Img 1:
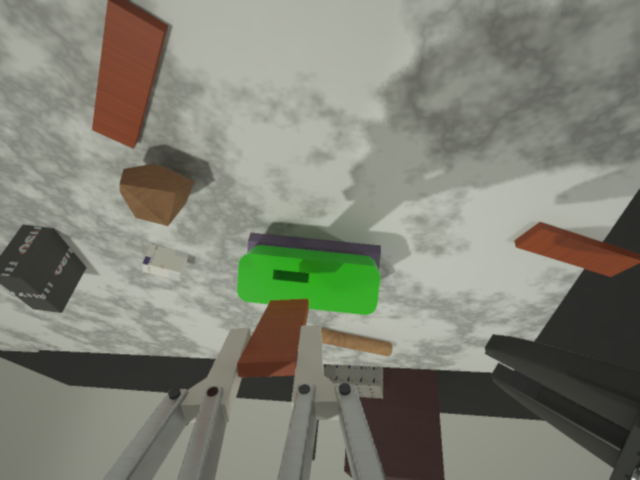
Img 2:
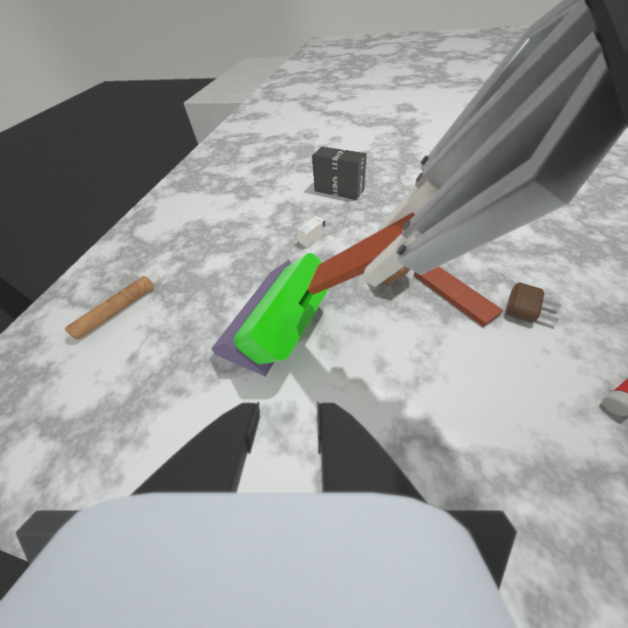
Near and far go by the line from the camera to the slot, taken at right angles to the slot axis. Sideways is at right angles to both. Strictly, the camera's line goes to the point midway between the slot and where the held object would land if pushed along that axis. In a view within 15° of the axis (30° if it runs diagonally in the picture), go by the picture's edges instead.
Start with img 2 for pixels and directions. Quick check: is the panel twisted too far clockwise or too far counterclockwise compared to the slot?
counterclockwise
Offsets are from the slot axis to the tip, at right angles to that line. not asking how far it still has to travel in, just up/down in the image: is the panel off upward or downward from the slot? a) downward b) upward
b
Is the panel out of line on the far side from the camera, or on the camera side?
On the camera side, 8.1 mm.
